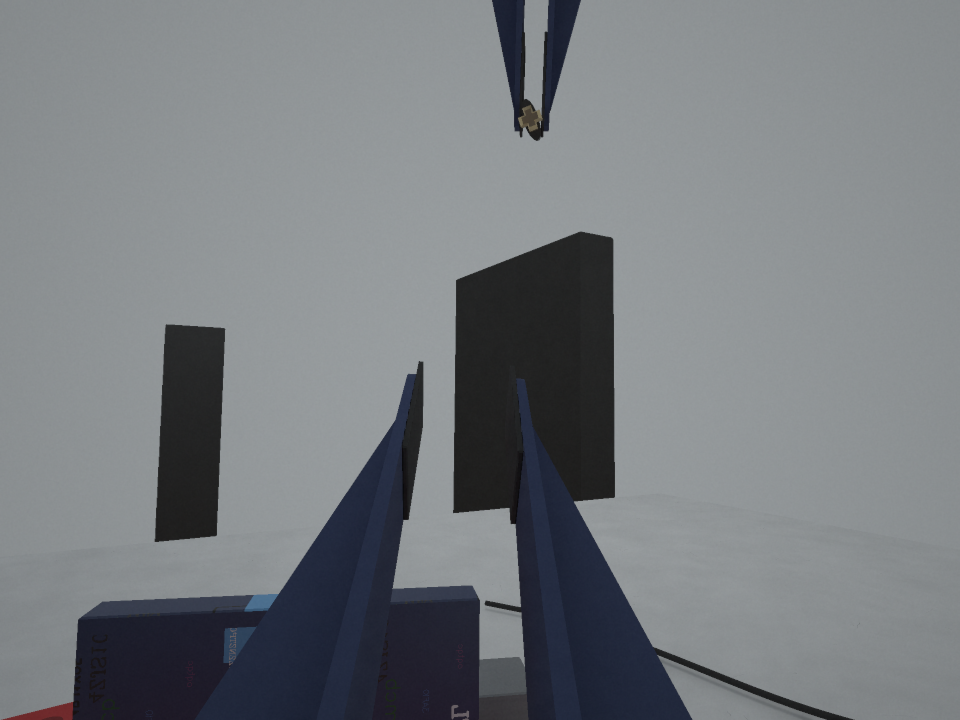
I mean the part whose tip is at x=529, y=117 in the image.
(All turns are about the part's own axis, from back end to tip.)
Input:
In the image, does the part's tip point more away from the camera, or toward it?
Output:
toward
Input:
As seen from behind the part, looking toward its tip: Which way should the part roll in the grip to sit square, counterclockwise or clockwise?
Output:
counterclockwise
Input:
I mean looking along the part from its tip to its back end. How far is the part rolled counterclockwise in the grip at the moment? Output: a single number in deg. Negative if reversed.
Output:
21
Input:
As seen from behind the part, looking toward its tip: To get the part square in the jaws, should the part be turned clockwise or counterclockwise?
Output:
counterclockwise
